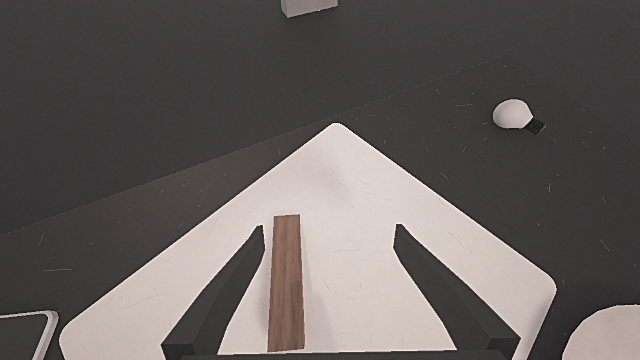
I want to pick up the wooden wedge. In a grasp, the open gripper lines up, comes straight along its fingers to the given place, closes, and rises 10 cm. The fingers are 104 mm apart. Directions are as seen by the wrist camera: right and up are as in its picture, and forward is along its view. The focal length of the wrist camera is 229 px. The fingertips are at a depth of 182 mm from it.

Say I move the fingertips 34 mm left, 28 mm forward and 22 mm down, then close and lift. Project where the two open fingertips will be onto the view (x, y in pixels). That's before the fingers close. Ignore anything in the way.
(234, 253) and (347, 252)

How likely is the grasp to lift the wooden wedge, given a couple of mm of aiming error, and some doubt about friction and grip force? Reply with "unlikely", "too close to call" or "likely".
likely

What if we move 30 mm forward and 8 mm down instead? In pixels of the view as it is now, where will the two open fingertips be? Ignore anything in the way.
(272, 237) and (383, 236)

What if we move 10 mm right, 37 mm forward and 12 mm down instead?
(284, 239) and (392, 238)

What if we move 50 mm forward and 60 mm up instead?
(276, 165) and (378, 165)

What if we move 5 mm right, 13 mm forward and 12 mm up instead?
(273, 220) and (395, 219)
